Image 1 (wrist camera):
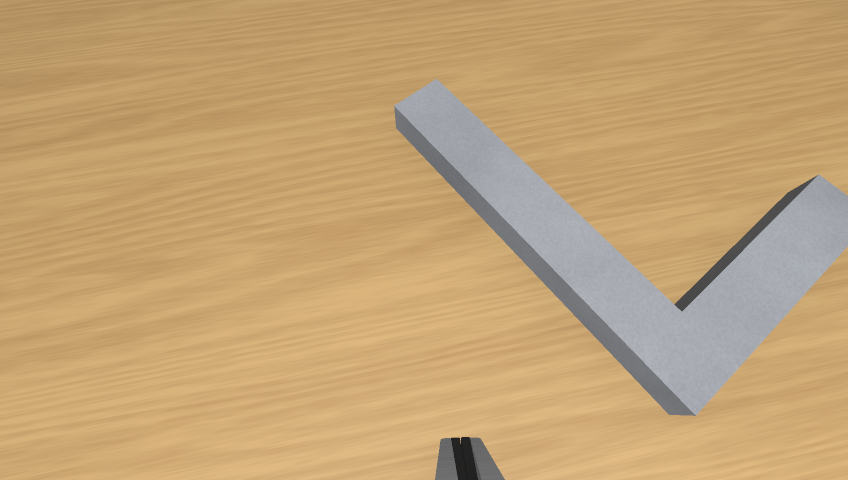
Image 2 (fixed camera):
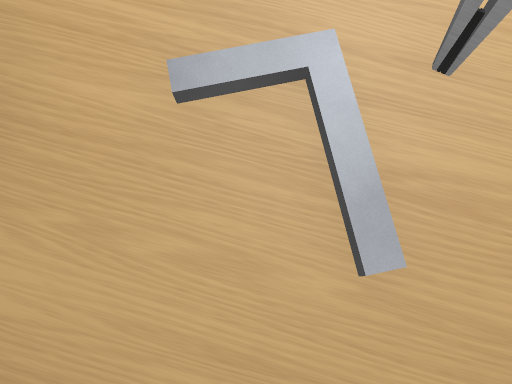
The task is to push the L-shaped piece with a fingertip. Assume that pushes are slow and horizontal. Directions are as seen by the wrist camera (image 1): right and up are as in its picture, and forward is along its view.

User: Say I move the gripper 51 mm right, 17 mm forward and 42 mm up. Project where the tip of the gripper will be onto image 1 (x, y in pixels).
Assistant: (627, 276)

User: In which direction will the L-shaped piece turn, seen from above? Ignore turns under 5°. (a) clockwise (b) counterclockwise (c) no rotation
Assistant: b
